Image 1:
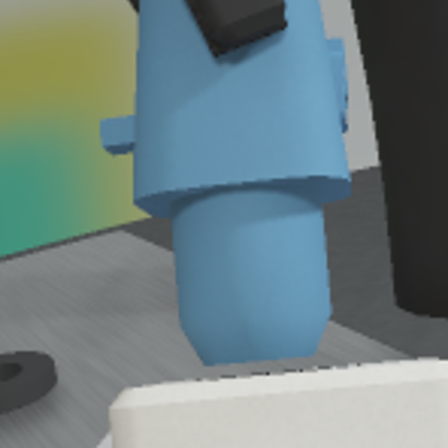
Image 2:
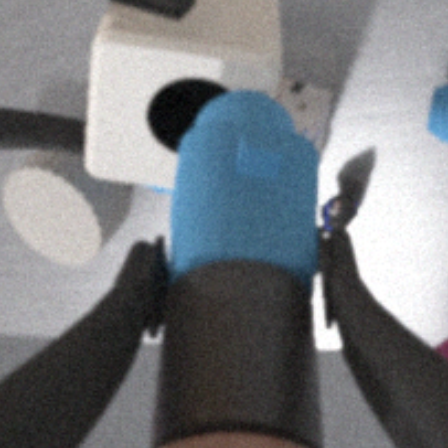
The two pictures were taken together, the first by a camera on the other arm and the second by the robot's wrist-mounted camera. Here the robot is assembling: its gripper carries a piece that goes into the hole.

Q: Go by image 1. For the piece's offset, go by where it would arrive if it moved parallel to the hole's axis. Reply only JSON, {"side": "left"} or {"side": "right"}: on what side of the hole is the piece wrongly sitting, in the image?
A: {"side": "left"}
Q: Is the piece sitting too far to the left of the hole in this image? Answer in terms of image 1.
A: Yes
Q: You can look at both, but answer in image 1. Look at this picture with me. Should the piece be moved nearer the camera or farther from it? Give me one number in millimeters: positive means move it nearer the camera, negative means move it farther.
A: +10.8 mm
